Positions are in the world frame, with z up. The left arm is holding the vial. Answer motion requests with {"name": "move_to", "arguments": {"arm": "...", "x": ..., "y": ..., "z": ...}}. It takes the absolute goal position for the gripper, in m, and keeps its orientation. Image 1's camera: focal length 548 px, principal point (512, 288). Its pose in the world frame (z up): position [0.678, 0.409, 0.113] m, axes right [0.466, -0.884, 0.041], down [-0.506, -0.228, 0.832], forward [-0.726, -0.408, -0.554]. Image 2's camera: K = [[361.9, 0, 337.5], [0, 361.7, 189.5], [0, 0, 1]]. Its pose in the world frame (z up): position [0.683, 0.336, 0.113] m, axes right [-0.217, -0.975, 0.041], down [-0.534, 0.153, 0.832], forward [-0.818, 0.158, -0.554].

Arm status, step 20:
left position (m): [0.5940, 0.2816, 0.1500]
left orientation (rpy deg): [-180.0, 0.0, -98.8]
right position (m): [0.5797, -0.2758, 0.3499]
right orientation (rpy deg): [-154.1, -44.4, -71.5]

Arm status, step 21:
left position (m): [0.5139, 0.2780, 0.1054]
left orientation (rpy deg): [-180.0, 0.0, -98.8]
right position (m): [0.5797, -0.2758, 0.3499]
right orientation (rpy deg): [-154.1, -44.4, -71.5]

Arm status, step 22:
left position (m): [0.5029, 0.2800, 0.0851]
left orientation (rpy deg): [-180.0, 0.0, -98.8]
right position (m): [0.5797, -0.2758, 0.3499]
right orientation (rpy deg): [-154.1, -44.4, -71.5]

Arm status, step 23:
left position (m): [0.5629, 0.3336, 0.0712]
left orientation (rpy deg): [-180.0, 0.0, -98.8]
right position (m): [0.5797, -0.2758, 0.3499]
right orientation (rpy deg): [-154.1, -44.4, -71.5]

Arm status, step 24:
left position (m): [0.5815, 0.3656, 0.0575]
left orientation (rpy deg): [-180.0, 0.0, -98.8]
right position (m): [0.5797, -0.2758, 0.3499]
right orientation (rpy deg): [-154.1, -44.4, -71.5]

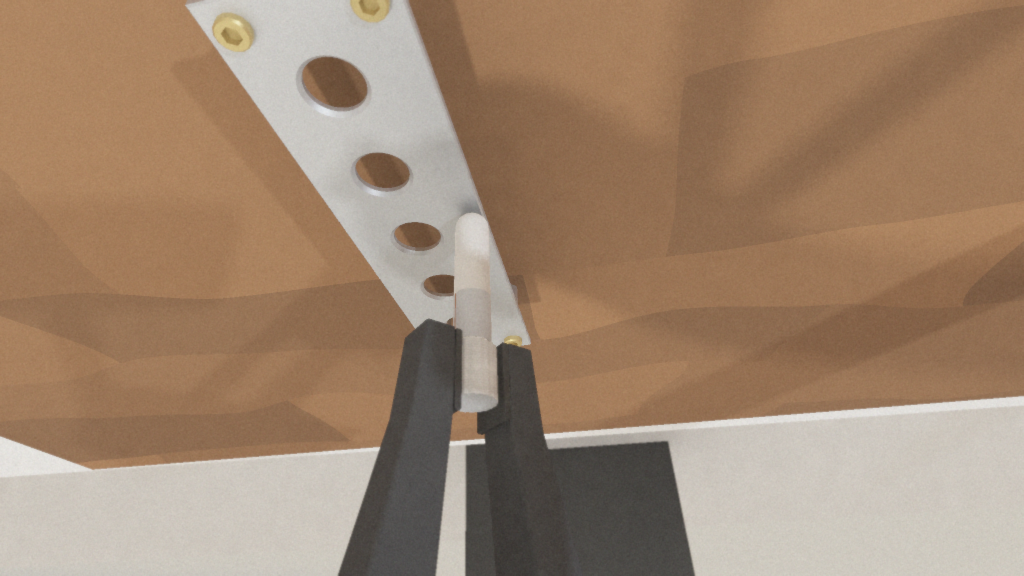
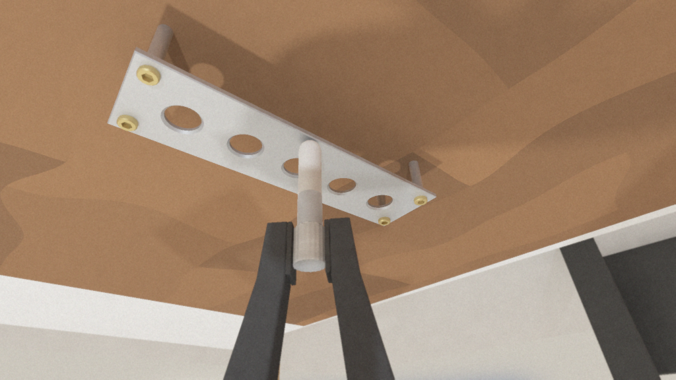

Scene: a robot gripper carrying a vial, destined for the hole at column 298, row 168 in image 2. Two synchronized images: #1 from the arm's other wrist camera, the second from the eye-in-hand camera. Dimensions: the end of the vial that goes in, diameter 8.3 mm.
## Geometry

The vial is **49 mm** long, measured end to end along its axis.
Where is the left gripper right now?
[0.5815, 0.3656, 0.0575]
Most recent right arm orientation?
[-154.1, -44.4, -71.5]
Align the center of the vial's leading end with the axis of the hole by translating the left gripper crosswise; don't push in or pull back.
{"name": "move_to", "arguments": {"arm": "left", "x": 0.5672, "y": 0.3749, "z": 0.0575}}
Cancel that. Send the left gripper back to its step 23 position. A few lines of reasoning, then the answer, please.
Now at [0.5815, 0.3656, 0.0575]
Move by [-0.0186, -0.0320, 0.0137]
x: 0.5815 - 0.0186 = 0.5629
y: 0.3656 - 0.0320 = 0.3336
z: 0.0575 + 0.0137 = 0.0712
So: {"name": "move_to", "arguments": {"arm": "left", "x": 0.5629, "y": 0.3336, "z": 0.0712}}
